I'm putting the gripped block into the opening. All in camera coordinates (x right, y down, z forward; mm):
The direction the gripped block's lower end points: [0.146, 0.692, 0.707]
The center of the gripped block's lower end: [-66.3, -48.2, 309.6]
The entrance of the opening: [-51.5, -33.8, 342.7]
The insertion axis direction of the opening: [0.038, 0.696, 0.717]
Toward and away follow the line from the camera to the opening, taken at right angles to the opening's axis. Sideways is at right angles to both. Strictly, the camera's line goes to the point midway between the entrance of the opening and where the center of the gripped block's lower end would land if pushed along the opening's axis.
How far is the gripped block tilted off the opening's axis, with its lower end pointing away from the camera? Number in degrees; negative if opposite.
-2

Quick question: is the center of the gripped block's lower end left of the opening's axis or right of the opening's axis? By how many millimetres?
16.2 mm left

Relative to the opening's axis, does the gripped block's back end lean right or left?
Left

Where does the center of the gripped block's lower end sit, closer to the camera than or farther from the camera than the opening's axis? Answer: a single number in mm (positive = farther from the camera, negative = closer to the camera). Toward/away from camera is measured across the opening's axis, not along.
-8.9
